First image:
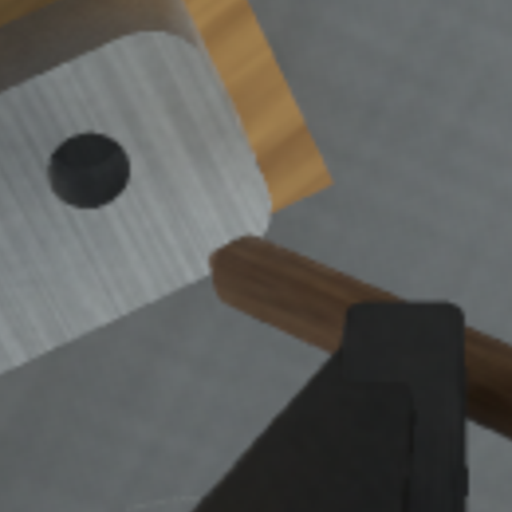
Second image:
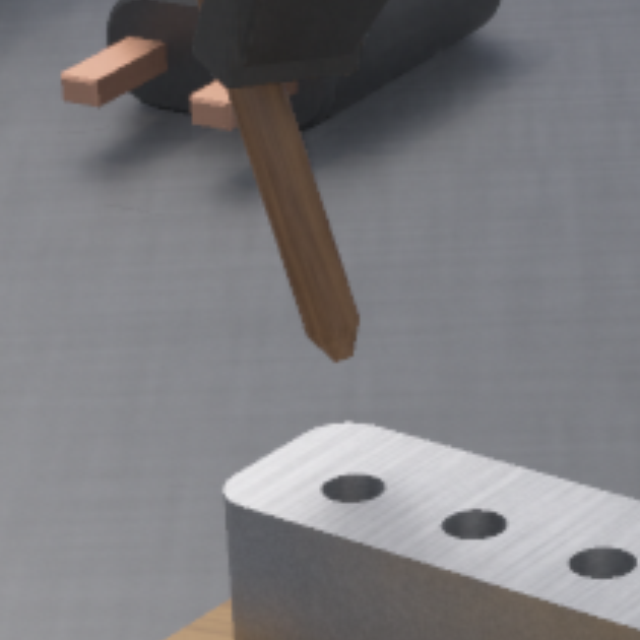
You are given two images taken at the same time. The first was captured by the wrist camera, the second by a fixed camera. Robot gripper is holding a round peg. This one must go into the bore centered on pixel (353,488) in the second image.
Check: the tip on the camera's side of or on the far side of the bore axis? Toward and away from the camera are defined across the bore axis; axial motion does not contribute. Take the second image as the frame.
far side

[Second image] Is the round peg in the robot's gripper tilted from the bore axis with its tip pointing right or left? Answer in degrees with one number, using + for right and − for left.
+15

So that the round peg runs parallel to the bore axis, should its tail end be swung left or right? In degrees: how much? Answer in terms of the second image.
15 degrees right

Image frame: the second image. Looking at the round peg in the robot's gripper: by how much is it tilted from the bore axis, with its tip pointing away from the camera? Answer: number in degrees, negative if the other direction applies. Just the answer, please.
-23

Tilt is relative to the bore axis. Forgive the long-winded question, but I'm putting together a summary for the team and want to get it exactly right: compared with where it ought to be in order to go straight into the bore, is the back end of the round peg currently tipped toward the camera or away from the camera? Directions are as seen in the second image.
Away
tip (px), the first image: x=219, y=259
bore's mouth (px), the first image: x=89, y=171
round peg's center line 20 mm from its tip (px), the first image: x=384, y=334
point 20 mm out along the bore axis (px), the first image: x=107, y=273
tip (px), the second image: x=343, y=359
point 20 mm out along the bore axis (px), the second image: x=344, y=299
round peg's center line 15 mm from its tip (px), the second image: x=296, y=214
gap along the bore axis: 9.3 mm
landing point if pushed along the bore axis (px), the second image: x=347, y=444
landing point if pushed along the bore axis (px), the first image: x=205, y=213

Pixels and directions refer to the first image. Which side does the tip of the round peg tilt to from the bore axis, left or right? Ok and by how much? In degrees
28 degrees left

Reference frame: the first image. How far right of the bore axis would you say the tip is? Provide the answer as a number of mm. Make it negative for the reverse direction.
+7.9
